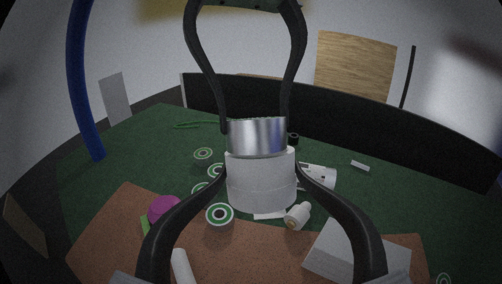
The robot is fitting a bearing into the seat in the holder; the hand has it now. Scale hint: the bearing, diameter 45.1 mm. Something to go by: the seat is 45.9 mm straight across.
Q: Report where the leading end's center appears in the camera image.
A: [257, 148]

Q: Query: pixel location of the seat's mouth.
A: [259, 150]

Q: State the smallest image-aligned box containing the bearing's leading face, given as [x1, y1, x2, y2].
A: [227, 142, 287, 155]

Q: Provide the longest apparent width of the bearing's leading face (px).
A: 60 px

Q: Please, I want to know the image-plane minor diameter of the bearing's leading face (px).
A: 12 px

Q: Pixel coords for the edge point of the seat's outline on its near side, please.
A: [260, 156]

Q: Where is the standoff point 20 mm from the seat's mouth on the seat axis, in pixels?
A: [258, 125]

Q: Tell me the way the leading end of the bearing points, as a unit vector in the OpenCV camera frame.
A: [0.06, 0.98, 0.18]

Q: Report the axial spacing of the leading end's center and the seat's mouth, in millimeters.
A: 4.3 mm

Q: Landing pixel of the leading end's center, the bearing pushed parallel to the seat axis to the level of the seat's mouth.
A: [257, 153]

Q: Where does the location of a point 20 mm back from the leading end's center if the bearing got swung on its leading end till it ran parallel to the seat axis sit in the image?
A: [255, 121]

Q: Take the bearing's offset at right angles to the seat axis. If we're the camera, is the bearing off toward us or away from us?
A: toward us

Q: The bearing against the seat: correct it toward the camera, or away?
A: away

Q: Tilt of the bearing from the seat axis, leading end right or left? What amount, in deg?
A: 0.0°

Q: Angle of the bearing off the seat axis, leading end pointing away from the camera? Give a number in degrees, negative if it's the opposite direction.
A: 0.0
